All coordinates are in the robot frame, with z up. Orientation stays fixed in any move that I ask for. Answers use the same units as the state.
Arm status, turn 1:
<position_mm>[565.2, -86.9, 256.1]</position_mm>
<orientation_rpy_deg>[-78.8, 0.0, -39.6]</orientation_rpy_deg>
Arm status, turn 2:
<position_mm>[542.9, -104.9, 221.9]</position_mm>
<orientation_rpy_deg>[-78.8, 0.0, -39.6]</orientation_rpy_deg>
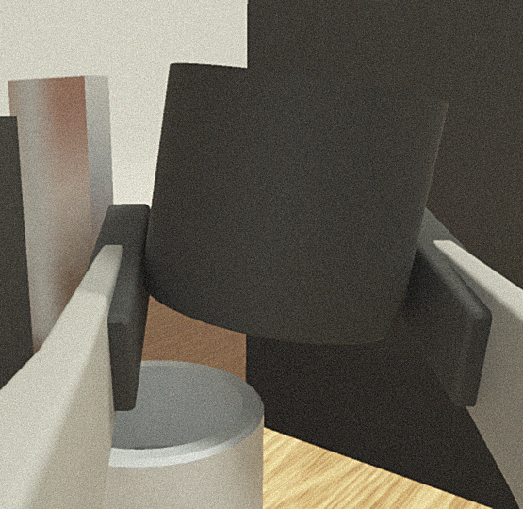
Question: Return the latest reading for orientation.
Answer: [-78.8, 0.0, -39.6]
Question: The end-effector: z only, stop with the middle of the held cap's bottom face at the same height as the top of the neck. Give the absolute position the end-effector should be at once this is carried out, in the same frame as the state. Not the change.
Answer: [542.9, -104.9, 208.1]
